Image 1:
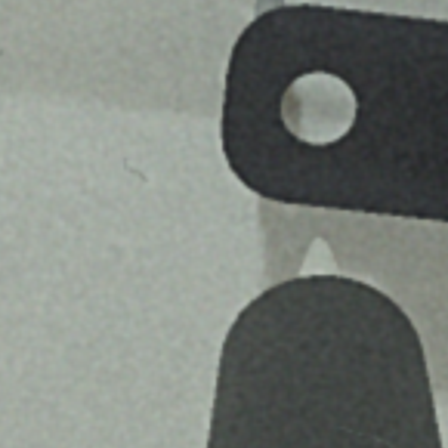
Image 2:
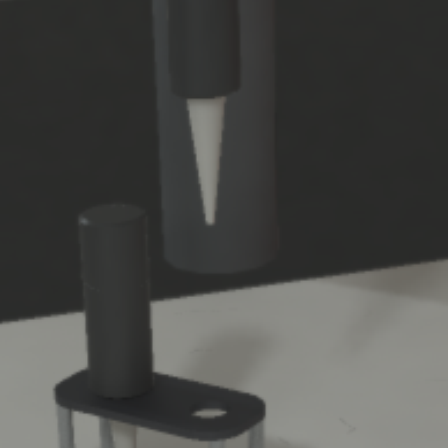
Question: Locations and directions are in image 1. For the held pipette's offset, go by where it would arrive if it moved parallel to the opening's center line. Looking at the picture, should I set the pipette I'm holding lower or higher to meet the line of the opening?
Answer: higher
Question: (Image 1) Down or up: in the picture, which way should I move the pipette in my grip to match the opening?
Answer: up
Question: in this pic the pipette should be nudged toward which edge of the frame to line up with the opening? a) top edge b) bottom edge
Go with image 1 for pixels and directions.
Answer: a
